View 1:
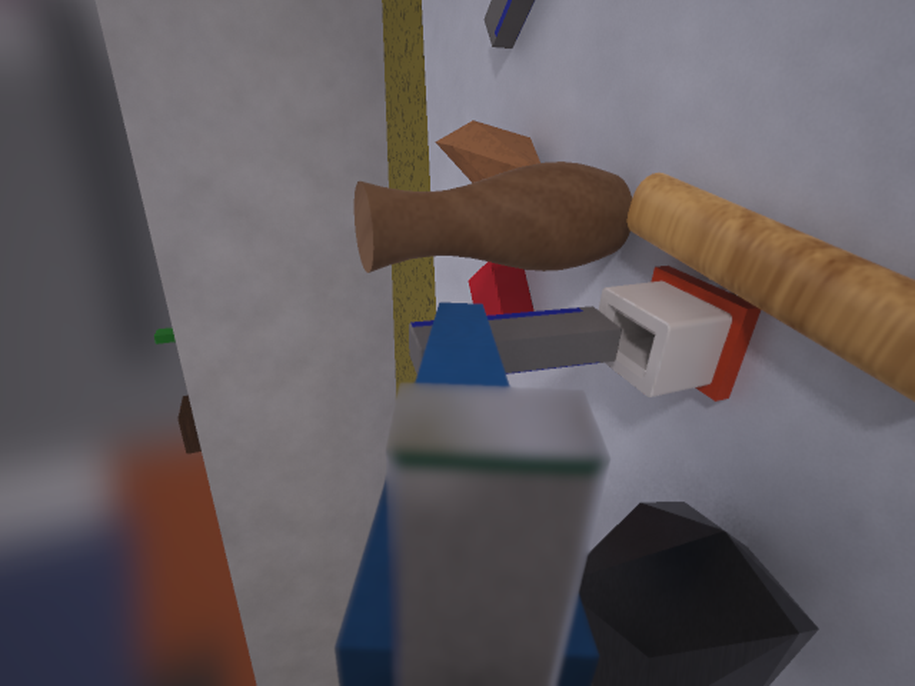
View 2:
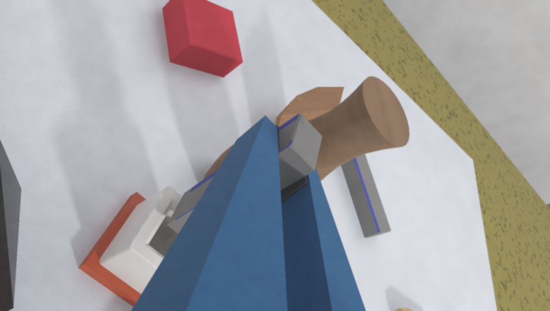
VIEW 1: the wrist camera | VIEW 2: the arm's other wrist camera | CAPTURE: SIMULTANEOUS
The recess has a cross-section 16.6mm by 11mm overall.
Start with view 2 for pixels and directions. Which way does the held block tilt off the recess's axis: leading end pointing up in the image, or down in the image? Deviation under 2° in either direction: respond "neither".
Down

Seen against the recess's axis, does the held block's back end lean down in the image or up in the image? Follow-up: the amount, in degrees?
Up, 4.0°

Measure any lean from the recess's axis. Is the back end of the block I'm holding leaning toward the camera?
No.

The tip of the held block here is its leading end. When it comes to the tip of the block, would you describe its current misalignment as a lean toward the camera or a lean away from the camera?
Toward

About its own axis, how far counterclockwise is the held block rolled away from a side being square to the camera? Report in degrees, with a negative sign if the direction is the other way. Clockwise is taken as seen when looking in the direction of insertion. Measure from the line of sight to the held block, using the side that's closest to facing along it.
23.8

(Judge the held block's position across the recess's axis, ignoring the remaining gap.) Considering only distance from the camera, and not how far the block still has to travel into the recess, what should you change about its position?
Move it closer to the camera
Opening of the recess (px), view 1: x=625, y=340
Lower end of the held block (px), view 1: x=605, y=332
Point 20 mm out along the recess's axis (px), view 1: x=565, y=350
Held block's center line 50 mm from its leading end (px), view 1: x=439, y=349
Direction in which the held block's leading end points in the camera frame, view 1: [0.96, -0.10, 0.24]
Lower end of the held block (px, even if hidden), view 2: x=186, y=217
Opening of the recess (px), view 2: x=175, y=233
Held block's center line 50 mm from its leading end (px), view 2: x=289, y=151
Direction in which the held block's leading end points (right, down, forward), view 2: [-0.70, 0.46, 0.55]
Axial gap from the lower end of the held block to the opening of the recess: 2.2 mm
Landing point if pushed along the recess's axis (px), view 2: x=182, y=219
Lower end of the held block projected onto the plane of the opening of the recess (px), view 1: x=611, y=331
